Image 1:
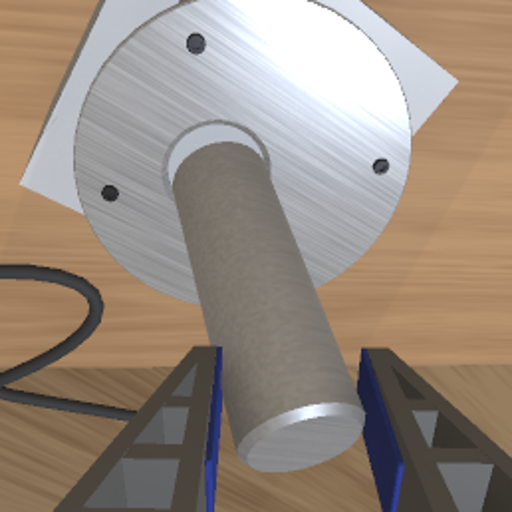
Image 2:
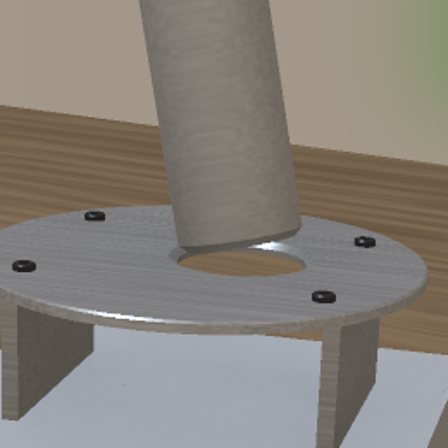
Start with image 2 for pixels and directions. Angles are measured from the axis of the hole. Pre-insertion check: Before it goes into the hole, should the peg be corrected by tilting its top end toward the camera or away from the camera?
Its top end should be tilted 9.2° toward the camera.
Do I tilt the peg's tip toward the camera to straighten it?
No.
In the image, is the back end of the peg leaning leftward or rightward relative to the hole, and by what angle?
Leftward, 11.2°
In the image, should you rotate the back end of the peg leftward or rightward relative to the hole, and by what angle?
Rightward, 11.2°
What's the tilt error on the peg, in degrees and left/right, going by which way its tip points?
11.2° right
